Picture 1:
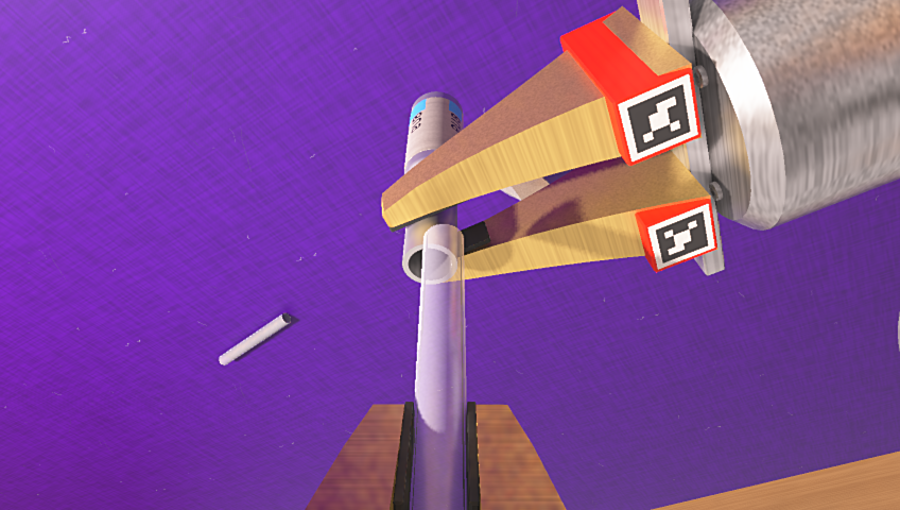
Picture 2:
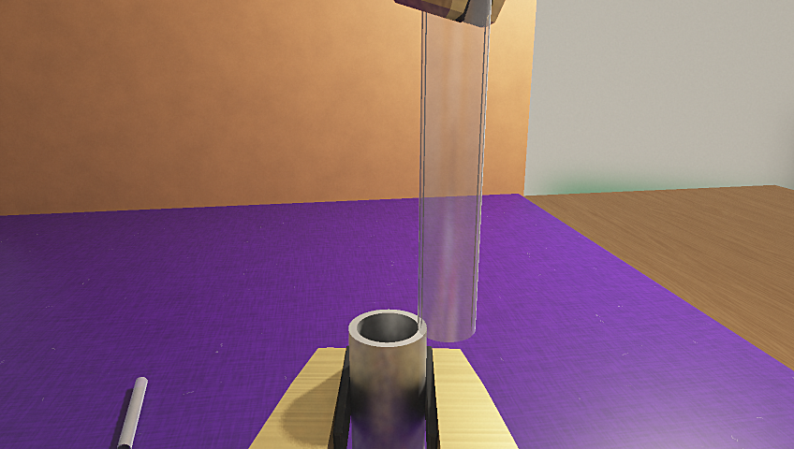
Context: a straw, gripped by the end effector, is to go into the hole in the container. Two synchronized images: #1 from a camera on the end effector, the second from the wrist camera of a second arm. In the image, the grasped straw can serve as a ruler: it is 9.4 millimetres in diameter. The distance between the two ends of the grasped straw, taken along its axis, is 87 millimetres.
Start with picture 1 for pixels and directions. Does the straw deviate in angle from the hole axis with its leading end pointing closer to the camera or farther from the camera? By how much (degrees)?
0.0 degrees
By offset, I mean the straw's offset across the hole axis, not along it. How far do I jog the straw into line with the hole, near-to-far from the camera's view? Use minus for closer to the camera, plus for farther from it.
+12.2 mm
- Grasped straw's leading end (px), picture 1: (443, 239)
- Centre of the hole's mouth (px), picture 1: (430, 264)
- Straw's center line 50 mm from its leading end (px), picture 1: (440, 428)
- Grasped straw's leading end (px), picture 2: (446, 327)
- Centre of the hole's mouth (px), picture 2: (387, 326)
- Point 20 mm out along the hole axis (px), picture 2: (387, 220)
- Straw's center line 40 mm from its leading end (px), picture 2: (454, 71)
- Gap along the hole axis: 4.2 mm
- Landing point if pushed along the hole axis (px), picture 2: (445, 350)
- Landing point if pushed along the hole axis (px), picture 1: (444, 228)
